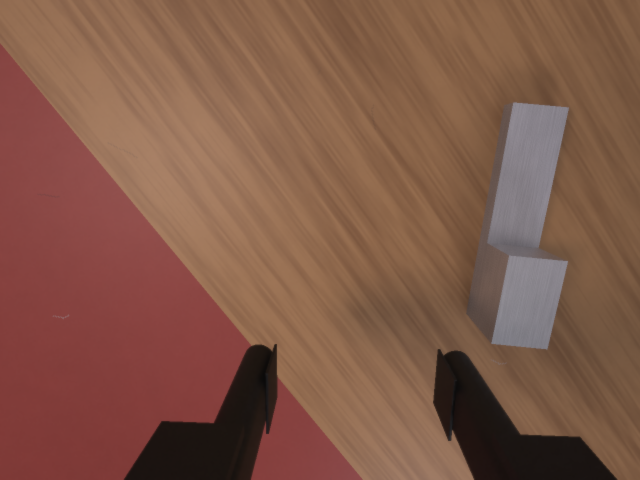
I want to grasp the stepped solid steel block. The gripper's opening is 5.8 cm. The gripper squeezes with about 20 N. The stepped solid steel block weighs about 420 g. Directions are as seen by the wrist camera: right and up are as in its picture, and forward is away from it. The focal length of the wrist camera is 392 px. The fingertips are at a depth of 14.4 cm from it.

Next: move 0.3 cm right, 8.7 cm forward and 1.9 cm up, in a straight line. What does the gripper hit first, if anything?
The table

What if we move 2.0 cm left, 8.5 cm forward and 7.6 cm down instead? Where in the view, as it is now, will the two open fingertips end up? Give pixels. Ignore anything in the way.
(259, 452) and (358, 456)

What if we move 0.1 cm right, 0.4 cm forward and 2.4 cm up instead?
(280, 305) and (434, 309)
